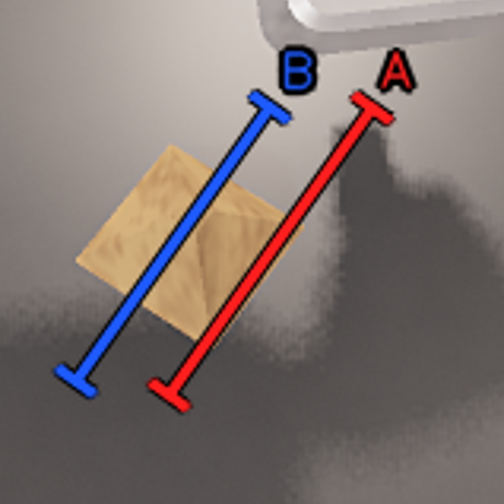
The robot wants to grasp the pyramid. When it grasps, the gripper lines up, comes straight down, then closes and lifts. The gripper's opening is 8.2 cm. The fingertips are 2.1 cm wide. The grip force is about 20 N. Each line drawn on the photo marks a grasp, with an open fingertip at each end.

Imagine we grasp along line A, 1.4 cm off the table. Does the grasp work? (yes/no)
no
